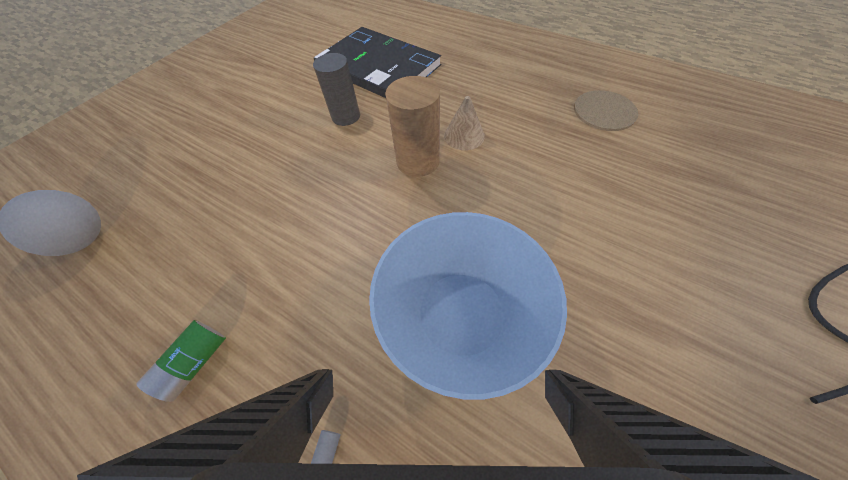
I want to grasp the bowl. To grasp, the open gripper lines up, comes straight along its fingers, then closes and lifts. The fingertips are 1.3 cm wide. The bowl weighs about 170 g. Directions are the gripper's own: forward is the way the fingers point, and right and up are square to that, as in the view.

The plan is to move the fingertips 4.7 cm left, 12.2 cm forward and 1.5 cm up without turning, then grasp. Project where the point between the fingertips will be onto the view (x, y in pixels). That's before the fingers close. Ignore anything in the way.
(381, 290)

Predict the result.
It swings in the fingers, since they grip too far from its center of mass.
